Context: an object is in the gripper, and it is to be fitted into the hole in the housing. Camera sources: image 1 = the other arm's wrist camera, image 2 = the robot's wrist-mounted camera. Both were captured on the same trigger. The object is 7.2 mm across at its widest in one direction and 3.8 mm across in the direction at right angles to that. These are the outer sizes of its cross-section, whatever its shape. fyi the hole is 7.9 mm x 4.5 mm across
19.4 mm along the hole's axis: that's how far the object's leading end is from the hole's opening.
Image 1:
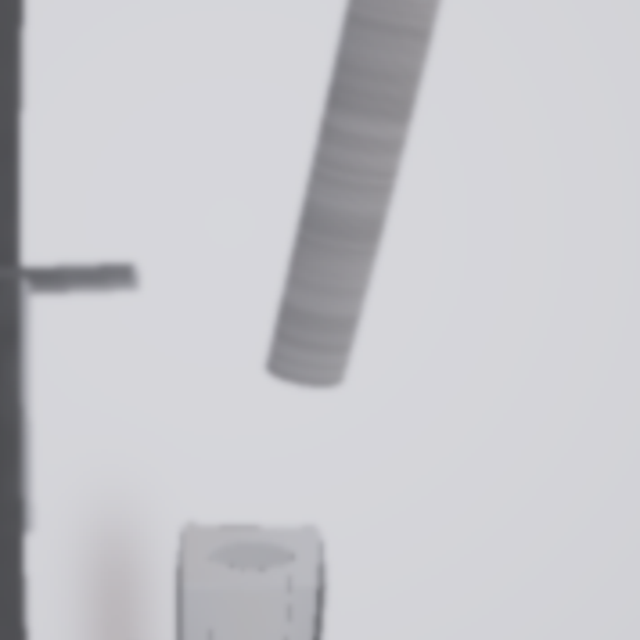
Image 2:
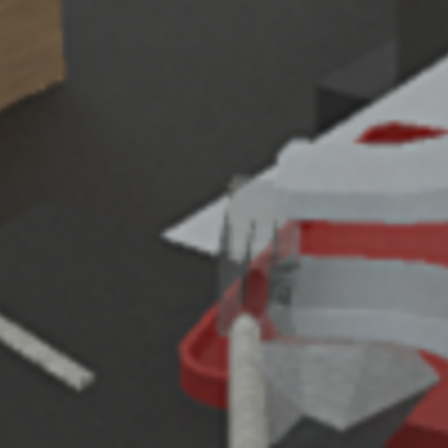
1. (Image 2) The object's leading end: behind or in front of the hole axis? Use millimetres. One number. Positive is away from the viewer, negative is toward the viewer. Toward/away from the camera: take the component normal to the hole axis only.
-4.1
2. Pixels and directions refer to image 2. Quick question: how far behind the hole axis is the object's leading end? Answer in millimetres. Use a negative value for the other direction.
-4.1
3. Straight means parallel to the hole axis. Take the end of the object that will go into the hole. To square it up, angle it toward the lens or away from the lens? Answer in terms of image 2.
Toward the lens
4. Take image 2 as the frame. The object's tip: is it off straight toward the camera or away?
Away, by 10°.
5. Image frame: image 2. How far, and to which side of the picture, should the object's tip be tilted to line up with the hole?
4° to the right
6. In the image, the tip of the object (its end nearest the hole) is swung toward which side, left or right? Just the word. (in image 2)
left
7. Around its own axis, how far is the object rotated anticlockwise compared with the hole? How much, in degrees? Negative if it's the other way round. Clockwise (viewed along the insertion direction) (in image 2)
0
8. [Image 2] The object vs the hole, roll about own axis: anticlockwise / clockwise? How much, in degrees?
0°
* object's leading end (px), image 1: x=303, y=377
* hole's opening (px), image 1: x=251, y=554
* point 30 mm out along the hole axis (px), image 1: x=260, y=265
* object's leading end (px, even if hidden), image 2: x=245, y=340
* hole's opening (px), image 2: x=255, y=294
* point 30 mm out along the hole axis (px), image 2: x=236, y=414
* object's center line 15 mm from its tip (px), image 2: x=246, y=387
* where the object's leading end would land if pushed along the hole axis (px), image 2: x=256, y=268
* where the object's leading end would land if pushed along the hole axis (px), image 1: x=294, y=555
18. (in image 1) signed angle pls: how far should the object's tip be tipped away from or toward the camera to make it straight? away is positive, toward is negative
-5°
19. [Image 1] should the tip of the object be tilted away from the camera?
no
